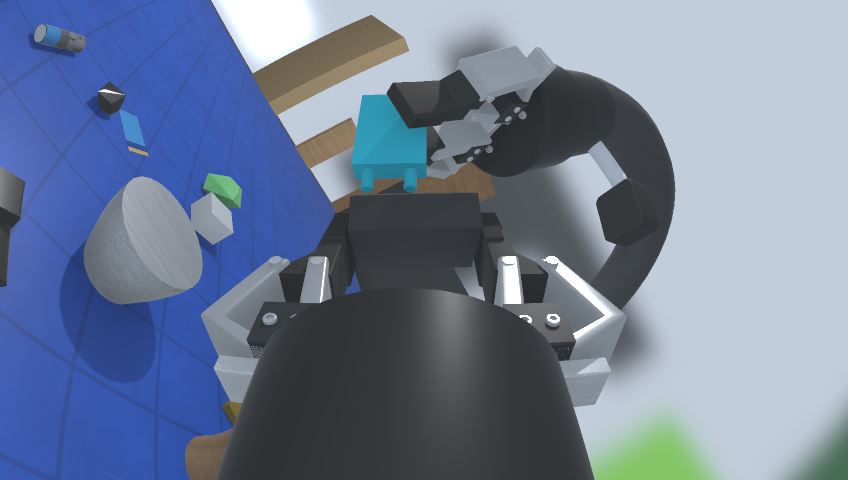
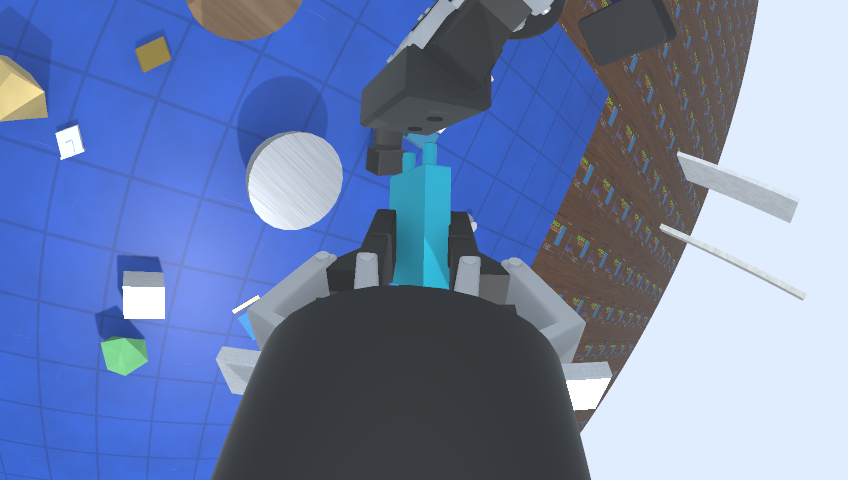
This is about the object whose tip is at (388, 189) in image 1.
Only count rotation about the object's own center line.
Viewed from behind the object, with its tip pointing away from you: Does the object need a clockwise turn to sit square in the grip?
no
